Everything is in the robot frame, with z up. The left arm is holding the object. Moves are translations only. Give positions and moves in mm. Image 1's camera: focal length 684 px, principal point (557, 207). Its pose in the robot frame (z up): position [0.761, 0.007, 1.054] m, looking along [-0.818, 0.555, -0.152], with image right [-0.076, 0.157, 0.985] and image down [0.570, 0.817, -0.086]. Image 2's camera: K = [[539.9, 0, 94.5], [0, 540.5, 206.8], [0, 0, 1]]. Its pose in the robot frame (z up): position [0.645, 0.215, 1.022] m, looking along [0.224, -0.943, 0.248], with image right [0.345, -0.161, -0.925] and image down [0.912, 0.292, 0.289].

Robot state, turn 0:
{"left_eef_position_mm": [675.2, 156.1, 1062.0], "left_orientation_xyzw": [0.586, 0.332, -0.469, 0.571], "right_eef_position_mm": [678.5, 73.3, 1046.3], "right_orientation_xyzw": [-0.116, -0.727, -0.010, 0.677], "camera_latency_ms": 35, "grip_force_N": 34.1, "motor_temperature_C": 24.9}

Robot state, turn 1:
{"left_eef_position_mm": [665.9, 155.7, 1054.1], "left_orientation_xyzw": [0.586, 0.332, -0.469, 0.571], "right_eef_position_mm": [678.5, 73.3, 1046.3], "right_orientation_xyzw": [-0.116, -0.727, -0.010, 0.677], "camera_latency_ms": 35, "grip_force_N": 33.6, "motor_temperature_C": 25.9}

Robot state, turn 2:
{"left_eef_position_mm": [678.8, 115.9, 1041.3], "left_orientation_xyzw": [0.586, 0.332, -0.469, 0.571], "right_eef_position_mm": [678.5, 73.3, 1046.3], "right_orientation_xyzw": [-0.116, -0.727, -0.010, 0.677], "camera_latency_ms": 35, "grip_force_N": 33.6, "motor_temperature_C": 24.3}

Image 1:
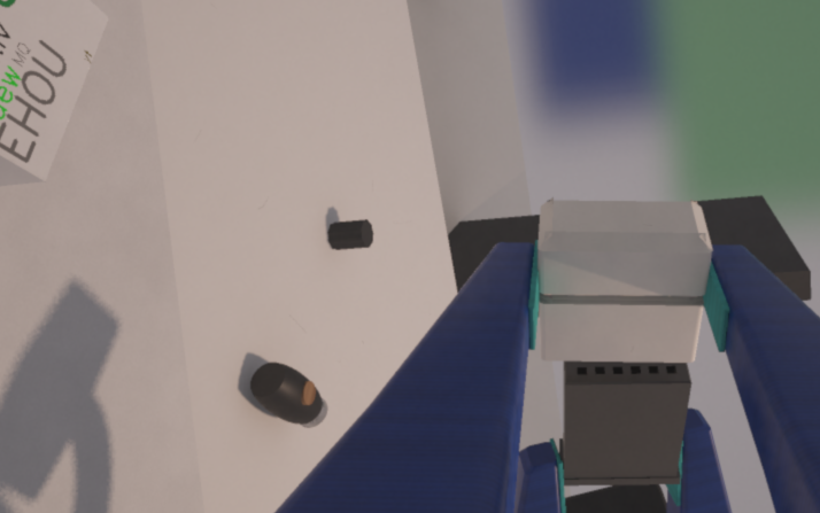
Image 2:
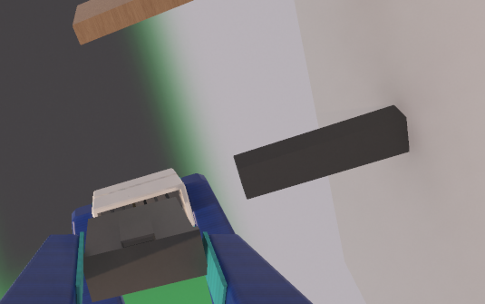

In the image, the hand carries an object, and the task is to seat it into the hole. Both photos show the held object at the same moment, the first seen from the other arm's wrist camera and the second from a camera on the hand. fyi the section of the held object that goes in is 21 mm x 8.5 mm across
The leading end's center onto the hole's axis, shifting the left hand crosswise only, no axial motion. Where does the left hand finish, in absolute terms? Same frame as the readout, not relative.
[680.2, 115.6, 1039.2]
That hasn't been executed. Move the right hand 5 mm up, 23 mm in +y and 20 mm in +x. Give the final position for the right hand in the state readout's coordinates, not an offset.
[698.5, 96.3, 1051.3]
